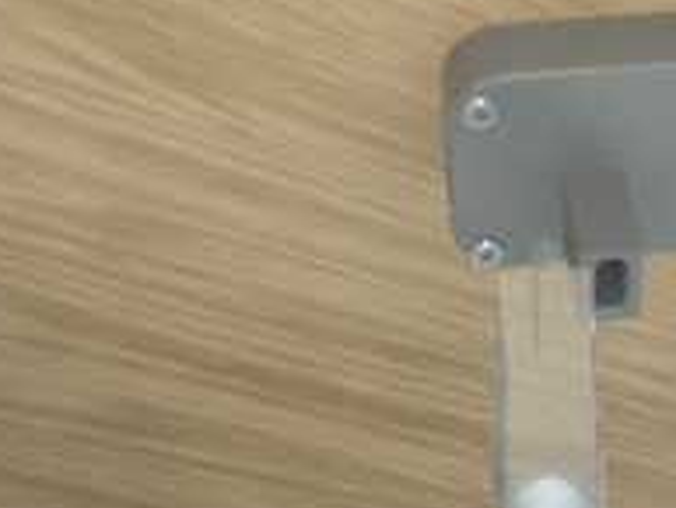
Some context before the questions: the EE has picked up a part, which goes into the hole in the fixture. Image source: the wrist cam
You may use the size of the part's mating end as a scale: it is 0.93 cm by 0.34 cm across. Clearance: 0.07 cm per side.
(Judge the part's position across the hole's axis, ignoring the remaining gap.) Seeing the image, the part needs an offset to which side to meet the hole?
The right
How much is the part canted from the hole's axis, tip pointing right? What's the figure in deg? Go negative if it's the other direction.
6.1
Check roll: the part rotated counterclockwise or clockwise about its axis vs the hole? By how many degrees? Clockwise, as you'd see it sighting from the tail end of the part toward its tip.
2.0° counterclockwise
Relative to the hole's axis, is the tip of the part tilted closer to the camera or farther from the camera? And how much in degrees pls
3.5° farther
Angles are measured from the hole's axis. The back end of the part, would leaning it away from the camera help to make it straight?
Yes
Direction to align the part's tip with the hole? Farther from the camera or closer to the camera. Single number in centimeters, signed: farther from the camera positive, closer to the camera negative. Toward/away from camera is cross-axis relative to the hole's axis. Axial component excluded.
0.81
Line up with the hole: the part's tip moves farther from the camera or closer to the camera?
farther
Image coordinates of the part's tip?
(547, 262)
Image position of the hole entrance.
(610, 286)
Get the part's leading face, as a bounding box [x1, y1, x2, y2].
[535, 239, 559, 284]
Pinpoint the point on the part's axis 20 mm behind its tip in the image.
(548, 376)
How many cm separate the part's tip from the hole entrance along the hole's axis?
0.05 cm
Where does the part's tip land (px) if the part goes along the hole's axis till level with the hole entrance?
(547, 259)
